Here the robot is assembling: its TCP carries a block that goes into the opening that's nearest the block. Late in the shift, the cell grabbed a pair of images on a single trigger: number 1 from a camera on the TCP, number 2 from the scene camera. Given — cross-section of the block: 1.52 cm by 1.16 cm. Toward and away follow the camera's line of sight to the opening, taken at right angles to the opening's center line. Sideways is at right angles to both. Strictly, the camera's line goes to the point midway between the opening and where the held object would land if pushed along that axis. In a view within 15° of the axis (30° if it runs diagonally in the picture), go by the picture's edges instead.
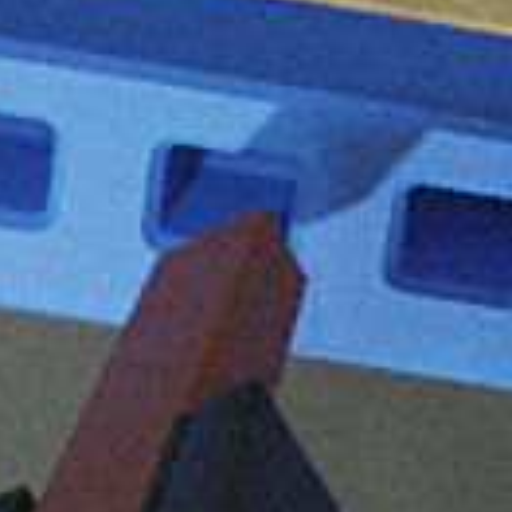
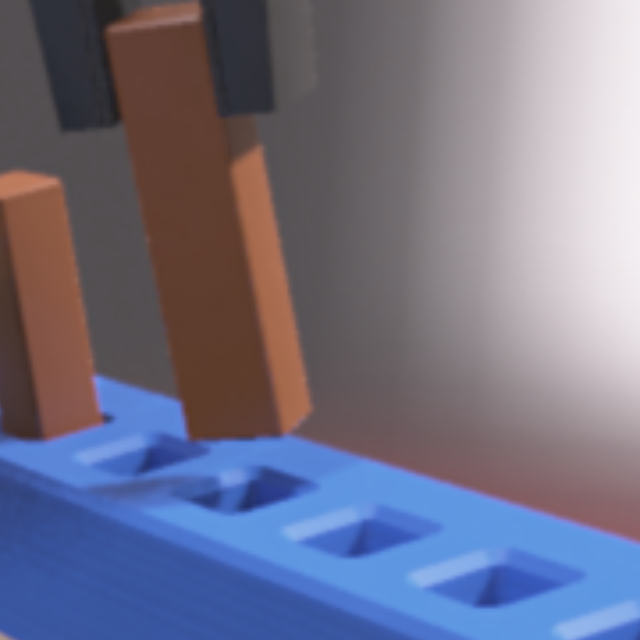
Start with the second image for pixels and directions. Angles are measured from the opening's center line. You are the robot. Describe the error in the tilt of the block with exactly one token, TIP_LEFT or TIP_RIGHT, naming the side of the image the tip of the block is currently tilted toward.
TIP_RIGHT
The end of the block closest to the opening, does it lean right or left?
It leans right.
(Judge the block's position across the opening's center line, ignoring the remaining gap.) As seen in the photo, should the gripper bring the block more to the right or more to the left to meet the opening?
It should bring it more to the left.
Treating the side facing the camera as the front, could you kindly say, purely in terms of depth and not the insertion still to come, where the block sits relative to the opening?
Behind it
